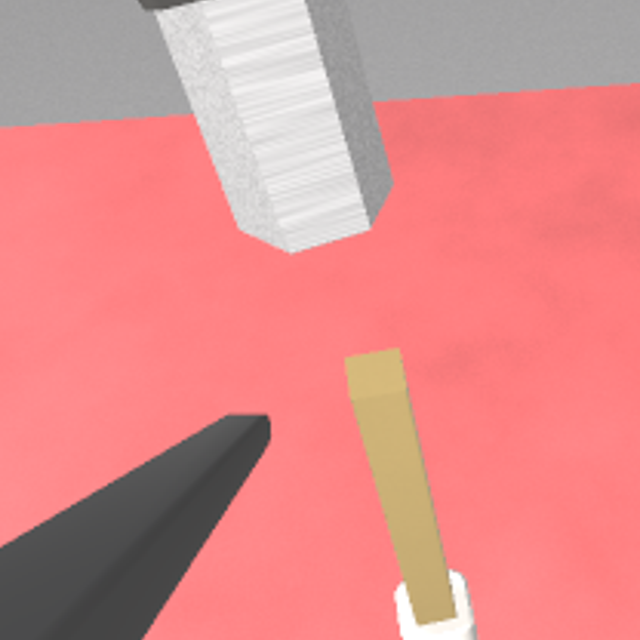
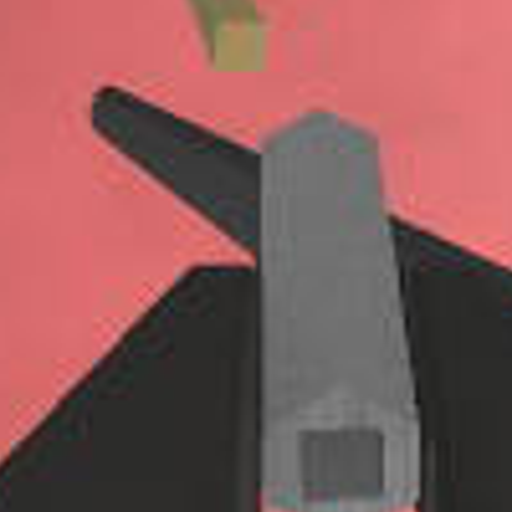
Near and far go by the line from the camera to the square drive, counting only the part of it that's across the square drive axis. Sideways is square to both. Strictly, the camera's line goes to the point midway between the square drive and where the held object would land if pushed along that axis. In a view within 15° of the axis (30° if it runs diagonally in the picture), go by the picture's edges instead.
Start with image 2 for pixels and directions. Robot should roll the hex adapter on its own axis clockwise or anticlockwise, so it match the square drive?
clockwise
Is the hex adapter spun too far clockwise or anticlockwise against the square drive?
anticlockwise
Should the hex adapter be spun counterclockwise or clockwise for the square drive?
Clockwise
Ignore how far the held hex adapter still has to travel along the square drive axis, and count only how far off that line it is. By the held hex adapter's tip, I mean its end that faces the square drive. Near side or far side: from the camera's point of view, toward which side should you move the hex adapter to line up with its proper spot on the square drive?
Near side
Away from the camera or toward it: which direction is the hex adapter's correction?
Toward the camera.
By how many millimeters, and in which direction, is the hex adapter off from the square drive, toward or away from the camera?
3 mm away from the camera
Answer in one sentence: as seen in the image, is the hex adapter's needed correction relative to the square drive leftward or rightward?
Its needed correction is leftward.
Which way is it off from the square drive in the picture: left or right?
Right
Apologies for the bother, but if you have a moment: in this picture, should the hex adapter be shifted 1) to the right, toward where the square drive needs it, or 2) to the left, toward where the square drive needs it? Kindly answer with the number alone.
2
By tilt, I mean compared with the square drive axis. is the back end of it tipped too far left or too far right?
left
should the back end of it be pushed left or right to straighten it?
right
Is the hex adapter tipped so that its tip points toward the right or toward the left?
Its tip points toward the right.
